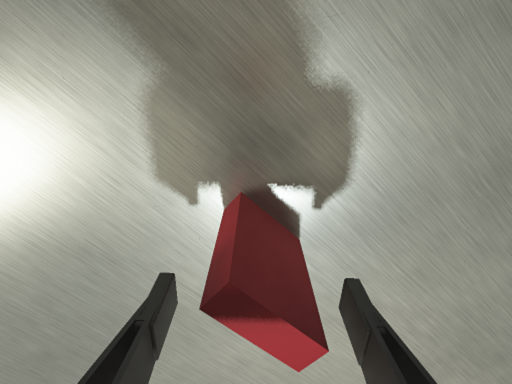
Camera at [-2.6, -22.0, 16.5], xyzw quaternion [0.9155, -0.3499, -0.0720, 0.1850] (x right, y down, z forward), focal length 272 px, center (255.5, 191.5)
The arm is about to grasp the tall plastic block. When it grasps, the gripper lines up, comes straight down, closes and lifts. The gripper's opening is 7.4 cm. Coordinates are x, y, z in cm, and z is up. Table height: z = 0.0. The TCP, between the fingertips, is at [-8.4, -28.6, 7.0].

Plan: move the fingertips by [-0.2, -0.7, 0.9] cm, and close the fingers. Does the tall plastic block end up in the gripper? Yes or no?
Yes

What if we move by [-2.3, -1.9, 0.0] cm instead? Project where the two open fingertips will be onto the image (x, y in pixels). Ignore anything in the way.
[175, 335] and [325, 339]

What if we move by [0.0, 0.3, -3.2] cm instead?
[188, 244] and [321, 248]

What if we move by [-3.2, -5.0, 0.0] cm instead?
[207, 374] and [346, 378]

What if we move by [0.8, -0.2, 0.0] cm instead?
[192, 281] and [359, 286]

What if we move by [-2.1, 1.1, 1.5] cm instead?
[112, 327] and [294, 332]

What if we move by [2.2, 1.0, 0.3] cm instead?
[191, 250] and [372, 256]

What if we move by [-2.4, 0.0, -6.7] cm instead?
[179, 237] and [285, 241]
